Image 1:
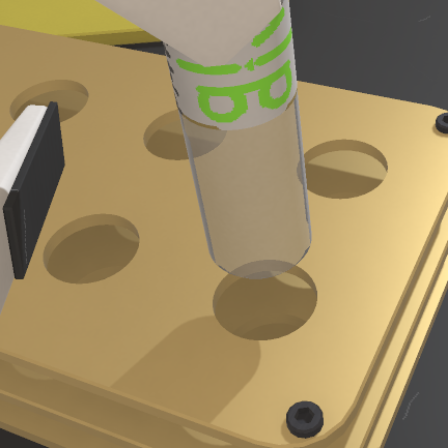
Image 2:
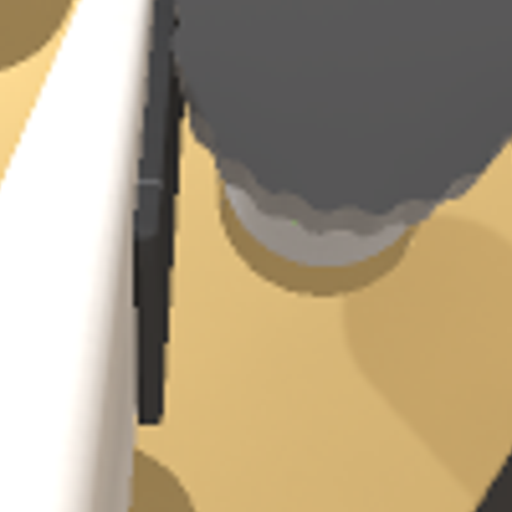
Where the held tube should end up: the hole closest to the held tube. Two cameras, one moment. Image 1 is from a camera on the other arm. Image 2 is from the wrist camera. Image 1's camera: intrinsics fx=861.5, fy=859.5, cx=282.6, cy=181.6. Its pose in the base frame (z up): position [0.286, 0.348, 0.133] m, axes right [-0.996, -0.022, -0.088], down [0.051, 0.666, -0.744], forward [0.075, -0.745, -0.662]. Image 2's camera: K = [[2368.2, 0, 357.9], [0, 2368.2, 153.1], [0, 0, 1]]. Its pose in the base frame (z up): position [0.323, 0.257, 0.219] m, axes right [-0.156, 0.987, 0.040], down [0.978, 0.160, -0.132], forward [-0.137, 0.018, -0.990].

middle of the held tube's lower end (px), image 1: (260, 243)
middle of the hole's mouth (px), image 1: (264, 298)
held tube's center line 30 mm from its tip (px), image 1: (234, 80)
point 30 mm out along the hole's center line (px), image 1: (242, 154)
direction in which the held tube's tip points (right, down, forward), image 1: [0.09, 0.74, 0.67]
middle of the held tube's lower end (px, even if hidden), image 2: (325, 165)
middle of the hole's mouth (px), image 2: (321, 192)
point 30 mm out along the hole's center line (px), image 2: (332, 141)
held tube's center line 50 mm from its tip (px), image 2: (353, 52)
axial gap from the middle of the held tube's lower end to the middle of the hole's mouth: 12 mm
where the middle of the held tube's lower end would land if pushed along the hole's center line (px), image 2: (321, 184)
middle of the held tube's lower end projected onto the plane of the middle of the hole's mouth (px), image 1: (268, 297)
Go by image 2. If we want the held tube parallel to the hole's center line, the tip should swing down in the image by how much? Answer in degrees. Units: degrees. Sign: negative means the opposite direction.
0
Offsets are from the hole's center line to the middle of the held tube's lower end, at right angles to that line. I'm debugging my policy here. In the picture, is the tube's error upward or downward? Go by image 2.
Upward
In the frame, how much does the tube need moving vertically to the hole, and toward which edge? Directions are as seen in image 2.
1 mm, toward the bottom edge
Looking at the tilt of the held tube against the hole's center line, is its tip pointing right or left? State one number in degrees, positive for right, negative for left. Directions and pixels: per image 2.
0
